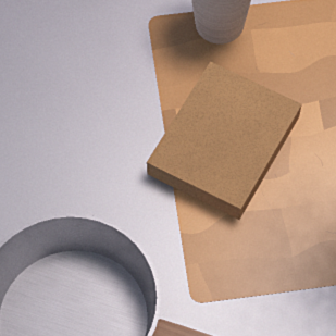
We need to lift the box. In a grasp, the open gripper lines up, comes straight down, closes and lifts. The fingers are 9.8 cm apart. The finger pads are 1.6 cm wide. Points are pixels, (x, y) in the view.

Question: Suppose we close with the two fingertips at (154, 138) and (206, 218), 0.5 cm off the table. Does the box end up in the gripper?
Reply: No.
